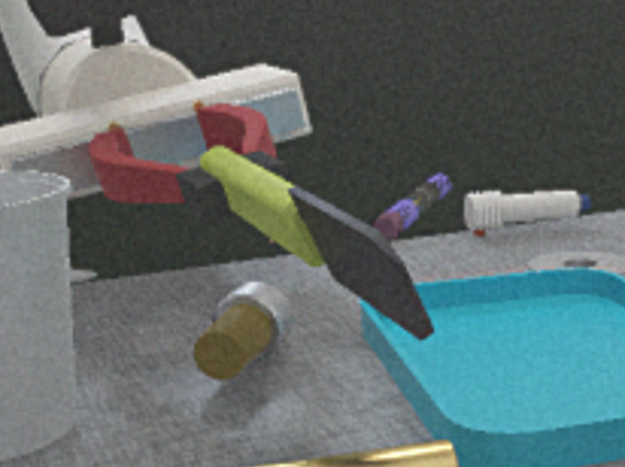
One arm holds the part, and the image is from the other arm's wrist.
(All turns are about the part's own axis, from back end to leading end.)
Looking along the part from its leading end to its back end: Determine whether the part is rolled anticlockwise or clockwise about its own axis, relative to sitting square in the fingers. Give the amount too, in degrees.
12° anticlockwise
